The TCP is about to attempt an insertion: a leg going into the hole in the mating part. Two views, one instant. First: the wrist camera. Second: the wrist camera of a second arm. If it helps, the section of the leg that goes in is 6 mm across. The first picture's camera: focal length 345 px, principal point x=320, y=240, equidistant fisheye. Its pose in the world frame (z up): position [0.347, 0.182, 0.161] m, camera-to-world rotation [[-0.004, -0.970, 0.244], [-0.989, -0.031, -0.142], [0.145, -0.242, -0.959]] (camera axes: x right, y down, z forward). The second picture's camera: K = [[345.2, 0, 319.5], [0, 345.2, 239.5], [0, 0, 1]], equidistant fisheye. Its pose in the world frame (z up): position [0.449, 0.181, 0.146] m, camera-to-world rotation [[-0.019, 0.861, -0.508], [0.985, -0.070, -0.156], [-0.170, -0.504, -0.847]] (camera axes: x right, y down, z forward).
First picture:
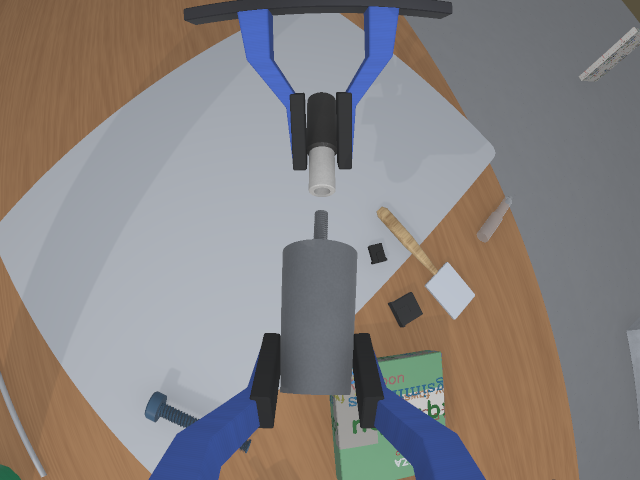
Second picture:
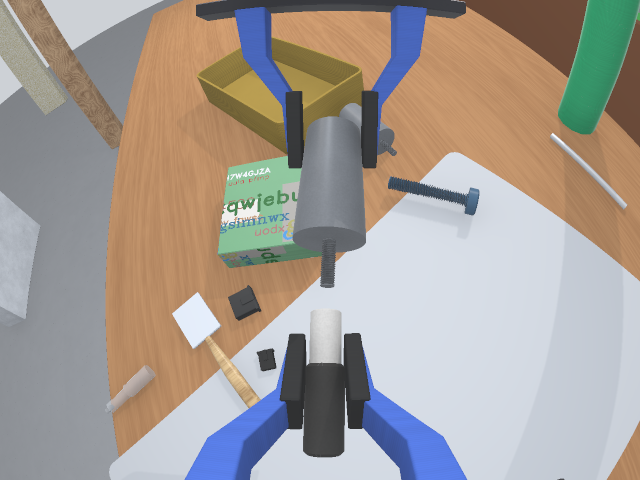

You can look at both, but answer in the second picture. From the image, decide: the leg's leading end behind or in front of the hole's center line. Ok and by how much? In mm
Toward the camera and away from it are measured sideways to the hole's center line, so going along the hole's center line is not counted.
0.0 mm
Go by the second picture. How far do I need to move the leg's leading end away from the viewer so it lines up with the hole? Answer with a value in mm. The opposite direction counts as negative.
0.0
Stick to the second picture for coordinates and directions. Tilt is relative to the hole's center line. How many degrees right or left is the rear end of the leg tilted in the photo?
1.8° right.
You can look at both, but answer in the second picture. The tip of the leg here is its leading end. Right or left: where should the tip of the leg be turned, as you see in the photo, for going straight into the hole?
right
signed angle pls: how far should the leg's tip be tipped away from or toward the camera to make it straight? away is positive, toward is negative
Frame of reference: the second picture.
-4.5°
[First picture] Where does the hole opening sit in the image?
x=322, y=191
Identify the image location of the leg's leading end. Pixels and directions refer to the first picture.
x=321, y=212
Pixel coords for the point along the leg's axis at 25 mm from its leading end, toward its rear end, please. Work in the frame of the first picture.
x=319, y=267
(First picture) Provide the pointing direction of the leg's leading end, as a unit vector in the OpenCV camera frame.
[0.03, -0.91, 0.41]
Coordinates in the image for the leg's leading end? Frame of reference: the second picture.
x=327, y=286
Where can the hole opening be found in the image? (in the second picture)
x=326, y=312
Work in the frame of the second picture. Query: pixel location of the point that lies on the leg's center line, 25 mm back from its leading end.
x=329, y=228
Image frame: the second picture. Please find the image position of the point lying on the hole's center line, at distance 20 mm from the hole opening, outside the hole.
x=326, y=264
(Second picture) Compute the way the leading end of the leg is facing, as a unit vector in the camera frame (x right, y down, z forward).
[-0.05, 0.93, -0.35]
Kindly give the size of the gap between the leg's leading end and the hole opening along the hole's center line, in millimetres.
10.5
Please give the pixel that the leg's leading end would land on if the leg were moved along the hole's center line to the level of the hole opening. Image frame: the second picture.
x=326, y=312
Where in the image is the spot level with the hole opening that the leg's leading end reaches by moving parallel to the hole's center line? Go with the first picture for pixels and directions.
x=321, y=191
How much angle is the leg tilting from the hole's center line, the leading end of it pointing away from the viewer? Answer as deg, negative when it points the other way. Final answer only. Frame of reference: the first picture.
4.5
